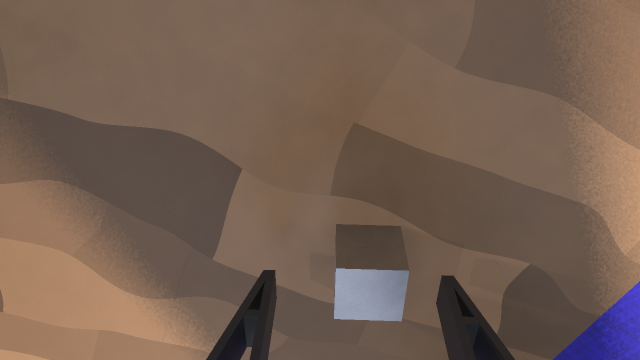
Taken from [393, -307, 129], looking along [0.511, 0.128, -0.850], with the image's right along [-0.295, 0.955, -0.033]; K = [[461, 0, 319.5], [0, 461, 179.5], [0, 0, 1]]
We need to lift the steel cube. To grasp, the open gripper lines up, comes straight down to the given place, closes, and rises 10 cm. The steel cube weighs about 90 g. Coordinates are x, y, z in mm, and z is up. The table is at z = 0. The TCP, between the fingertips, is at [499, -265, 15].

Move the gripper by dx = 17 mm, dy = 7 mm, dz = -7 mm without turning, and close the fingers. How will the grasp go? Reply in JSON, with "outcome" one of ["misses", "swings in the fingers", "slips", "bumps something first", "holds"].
{"outcome": "misses"}

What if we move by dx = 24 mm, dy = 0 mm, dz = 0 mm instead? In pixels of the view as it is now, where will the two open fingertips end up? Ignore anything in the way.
[259, 329] and [410, 334]
